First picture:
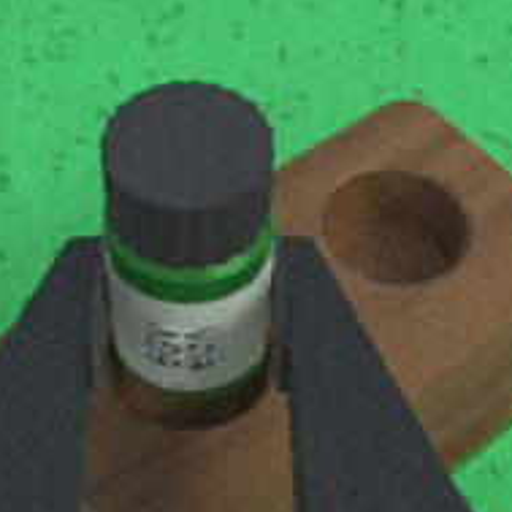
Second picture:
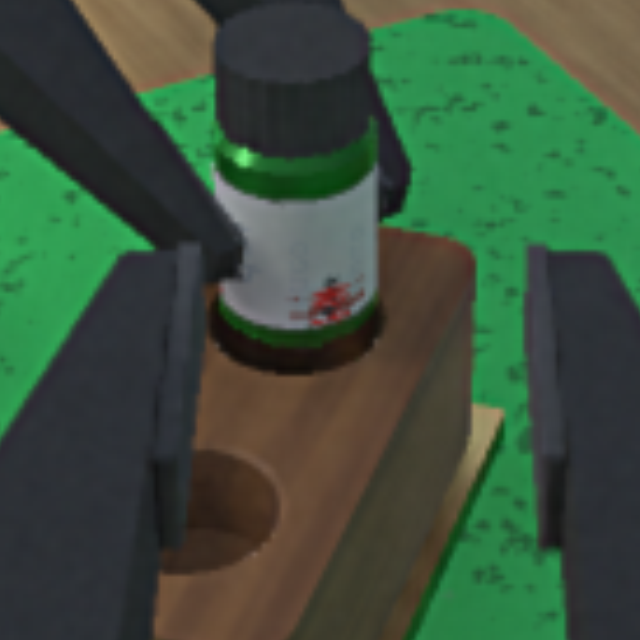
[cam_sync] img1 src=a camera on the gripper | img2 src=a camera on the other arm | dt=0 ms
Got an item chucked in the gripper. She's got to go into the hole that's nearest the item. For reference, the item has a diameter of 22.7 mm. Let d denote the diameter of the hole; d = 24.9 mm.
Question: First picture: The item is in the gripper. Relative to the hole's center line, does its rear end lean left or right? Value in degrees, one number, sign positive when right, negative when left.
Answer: 0
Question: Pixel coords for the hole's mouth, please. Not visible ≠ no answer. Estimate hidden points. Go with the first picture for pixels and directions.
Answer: [190, 355]
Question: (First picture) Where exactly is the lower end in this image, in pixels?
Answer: [191, 343]
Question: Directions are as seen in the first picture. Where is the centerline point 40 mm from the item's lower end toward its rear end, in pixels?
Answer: [187, 169]
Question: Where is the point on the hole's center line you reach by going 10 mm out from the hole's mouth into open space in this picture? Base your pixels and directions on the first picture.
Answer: [190, 319]
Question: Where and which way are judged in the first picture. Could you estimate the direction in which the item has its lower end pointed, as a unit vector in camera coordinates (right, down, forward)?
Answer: [0.00, 0.62, 0.79]
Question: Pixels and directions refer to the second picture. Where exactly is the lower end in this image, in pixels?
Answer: [297, 308]
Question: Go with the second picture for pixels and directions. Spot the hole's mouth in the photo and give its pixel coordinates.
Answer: [296, 318]
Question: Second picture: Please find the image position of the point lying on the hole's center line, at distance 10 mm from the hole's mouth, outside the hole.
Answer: [294, 264]
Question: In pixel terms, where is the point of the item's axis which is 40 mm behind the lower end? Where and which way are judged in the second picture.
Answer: [293, 75]
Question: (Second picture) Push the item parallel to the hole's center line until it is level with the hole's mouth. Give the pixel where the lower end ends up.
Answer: [298, 321]
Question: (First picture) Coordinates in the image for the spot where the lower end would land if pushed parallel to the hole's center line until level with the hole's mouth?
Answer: [191, 351]
